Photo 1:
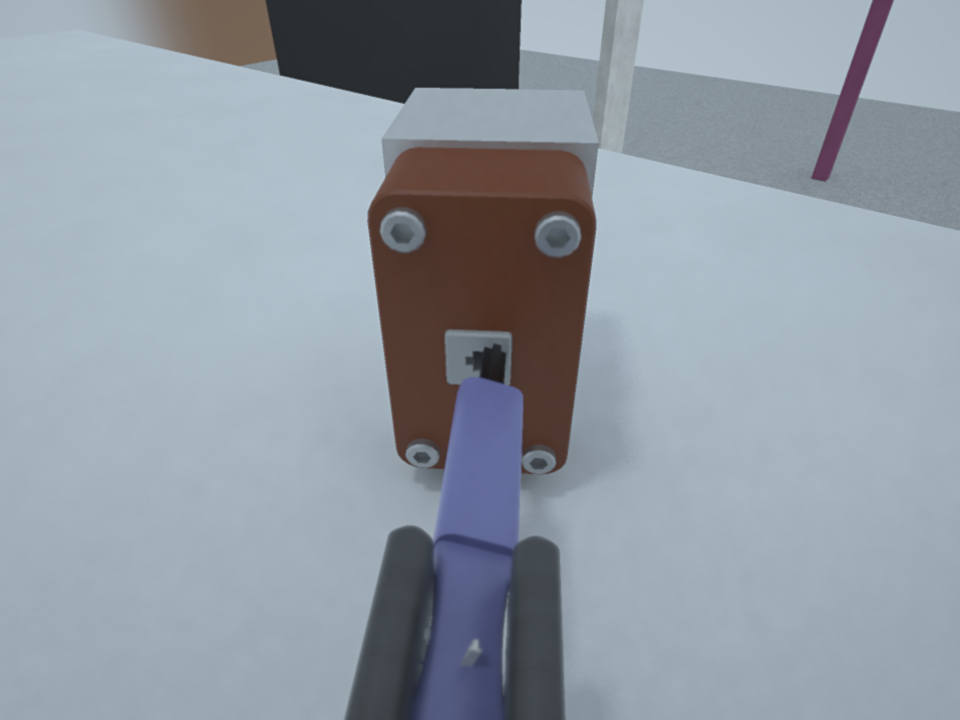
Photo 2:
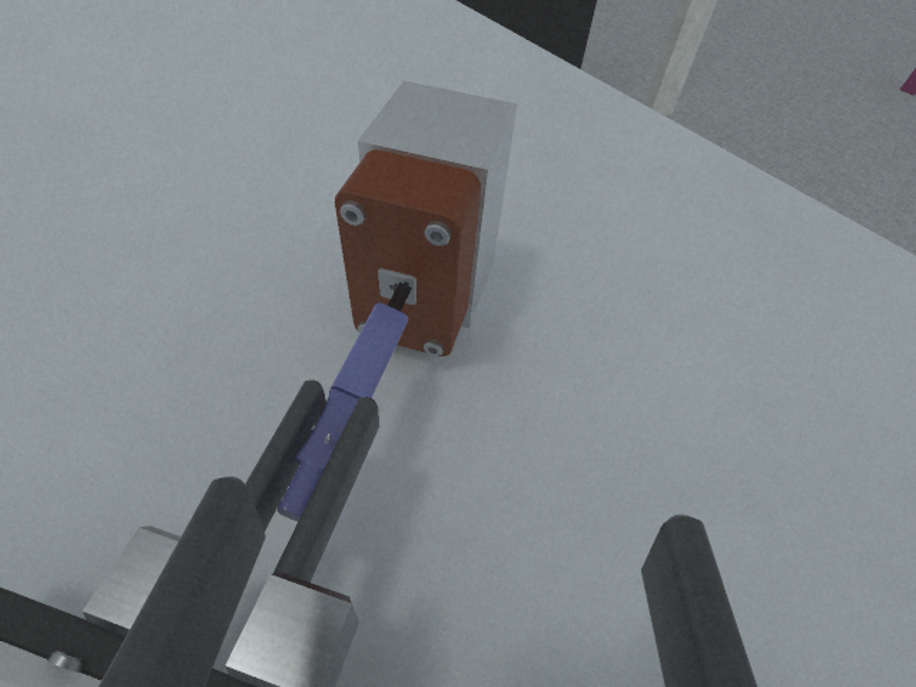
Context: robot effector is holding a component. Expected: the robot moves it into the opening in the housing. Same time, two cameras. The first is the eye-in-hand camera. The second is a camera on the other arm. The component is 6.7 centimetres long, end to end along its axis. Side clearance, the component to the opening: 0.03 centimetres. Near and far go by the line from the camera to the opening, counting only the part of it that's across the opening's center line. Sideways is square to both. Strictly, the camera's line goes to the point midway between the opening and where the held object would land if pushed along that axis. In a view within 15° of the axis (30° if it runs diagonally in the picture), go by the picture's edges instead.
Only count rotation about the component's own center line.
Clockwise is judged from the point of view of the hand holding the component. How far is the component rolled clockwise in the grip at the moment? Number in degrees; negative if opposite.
15

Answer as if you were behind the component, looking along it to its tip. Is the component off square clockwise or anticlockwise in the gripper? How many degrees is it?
15° clockwise

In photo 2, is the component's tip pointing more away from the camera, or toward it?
away

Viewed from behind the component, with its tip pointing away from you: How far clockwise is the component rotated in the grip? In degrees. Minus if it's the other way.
15
